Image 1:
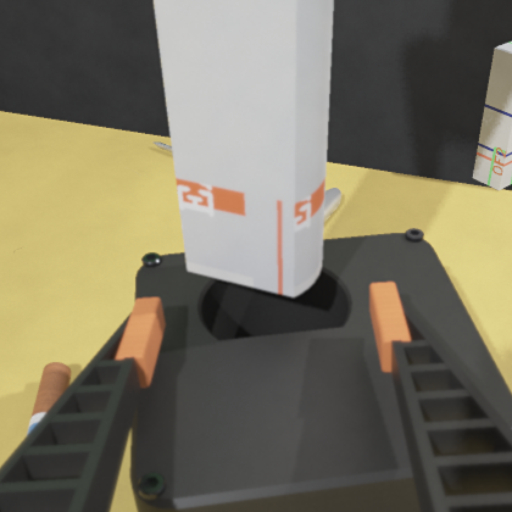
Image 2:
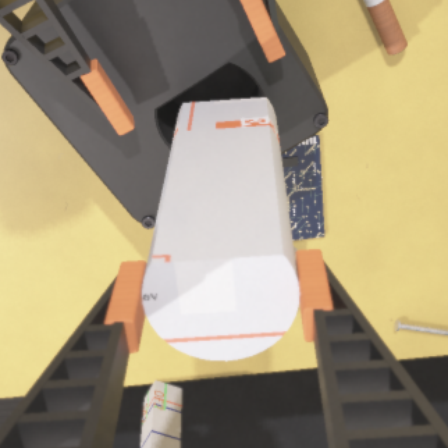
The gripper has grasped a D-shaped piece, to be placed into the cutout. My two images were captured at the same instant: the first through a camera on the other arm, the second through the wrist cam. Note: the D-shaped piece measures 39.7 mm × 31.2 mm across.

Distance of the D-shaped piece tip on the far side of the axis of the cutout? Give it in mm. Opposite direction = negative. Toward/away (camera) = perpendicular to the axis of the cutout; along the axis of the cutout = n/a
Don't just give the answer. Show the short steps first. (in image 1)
Image 1: tip at [254, 259], cutout at [274, 301]
Image 2: tip at [227, 127], cutout at [211, 115]
Let g be the gap along the axis, d the offset away from image 1's camera, and s the offset to the right in image 1
s ≈ -5.6 mm
In image 1 it looks 12.5 mm out along the axis: 0.78 g + 0.63 d + 0.01 s = 12.5
In image 2 it looks 5.1 mm out along the axis: 0.39 g + 0.83 d + 0.41 s = 5.1
Solving: g = 14.3 mm, d = 2.2 mm
Final answer: 2.2

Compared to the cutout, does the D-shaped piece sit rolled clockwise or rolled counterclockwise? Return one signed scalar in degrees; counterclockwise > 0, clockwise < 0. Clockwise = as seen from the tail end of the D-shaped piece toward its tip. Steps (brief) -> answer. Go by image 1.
Across its tip, its midline runs from [193, 245] to [318, 274]
Matched to the cutout, that would run from [187, 265] to [320, 253]
So it's rolled about 28° clockwise
Final answer: -28

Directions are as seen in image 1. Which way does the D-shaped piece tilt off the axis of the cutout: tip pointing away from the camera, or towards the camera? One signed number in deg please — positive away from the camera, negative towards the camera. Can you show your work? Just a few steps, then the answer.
If it were straight, the D-shaped piece would be seen about 54° from end-on
It's seen about 50° from end-on
Its tail end leans 54 - 50 = 4° towards the camera, so its tip points away from the camera
Final answer: 4

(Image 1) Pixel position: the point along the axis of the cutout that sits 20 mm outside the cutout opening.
[273, 247]

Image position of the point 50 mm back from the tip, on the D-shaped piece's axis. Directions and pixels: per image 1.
[248, 104]

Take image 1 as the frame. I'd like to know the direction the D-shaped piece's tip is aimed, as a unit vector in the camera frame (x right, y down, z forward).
[-0.01, 0.73, 0.68]

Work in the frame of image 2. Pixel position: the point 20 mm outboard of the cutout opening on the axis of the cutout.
[212, 135]

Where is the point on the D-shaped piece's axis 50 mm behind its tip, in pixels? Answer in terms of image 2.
[225, 179]

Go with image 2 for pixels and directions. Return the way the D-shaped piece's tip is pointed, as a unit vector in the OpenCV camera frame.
[-0.02, -0.50, 0.87]

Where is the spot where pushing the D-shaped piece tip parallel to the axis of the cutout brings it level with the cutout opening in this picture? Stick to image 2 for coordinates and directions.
[226, 113]

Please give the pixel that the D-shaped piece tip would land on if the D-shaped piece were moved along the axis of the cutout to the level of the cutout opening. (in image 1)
[256, 297]
